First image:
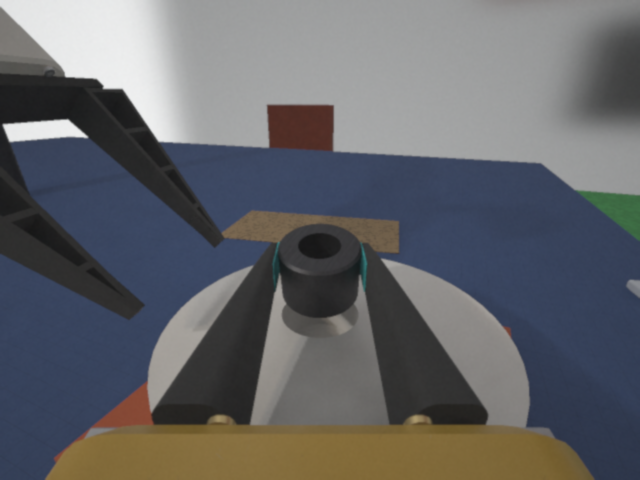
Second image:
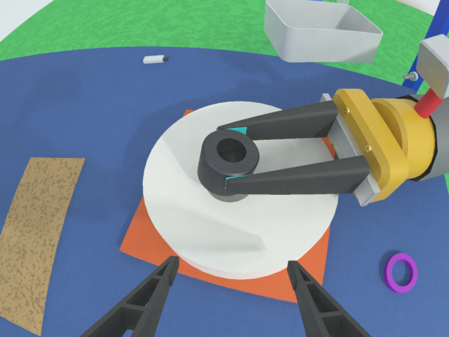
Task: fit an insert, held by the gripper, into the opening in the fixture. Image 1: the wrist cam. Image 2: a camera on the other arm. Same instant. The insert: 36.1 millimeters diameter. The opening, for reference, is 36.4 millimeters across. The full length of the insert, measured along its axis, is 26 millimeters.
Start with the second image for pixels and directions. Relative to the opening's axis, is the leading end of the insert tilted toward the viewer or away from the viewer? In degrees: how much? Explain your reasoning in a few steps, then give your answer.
Leading end at (223, 172)
20 mm back along its center line: (229, 155)
If it were straight, that would be at (222, 155)
The difference has a component of 0.5 px away from the viewer
At about 1.31 px/mm, that's 0.5 / 1.31 = 0.4 mm
Its back end leans asin(0.4 / 20) = 1° that way, so its leading end points toward the viewer
So: Toward, 1°
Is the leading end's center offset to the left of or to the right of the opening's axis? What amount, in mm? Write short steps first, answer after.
Leading end at (223, 172), opening at (229, 179)
Gap along the axis ≈ 10.4 mm
Pushed straight in, it lands at (223, 180)
Its miss has a component of 6.1 px to the left
Scale that way ≈ 1.39 px/mm
Offset = 6.1 / 1.39 = 4.4 mm
So: Left, 4.4 mm
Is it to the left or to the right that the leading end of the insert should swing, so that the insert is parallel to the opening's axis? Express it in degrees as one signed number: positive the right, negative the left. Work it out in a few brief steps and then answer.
Leading end at (223, 172)
20 mm back along its center line: (229, 155)
If it were straight, that would be at (222, 155)
The difference has a component of 7.2 px to the right
At about 1.61 px/mm, that's 7.2 / 1.61 = 4.5 mm
Its back end leans asin(4.5 / 20) = 13° that way, so its leading end points to the left
So: 13
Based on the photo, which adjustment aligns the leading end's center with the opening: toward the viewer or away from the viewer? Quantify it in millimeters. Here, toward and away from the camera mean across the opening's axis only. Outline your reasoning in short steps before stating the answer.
The second image: leading end at (223, 172), opening at (229, 179)
The first image: leading end at (320, 288), opening at (320, 312)
Let g be the gap along the axis, d the offset away from the second image's camera, and s the offset to the right in the second image
s ≈ -4.4 mm
In the second image it looks 4.7 mm out along the axis: 0.5 g + 0.86 d + 0.02 s = 4.7
In the first image it looks 11.0 mm out along the axis: 0.81 g - 0.08 d - 0.58 s = 11.0
Solving: g = 10.4 mm, d = -0.5 mm
So: Away, 0.5 mm
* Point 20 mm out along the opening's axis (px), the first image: (320, 275)
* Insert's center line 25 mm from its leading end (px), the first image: (319, 246)
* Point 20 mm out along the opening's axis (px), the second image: (229, 164)
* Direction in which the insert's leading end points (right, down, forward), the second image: [-0.20, 0.55, 0.81]
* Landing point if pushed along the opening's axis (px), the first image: (320, 306)
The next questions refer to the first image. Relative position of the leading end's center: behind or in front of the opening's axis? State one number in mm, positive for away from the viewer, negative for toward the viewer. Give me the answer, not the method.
4.4
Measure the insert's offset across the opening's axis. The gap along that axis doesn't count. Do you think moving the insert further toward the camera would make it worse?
No
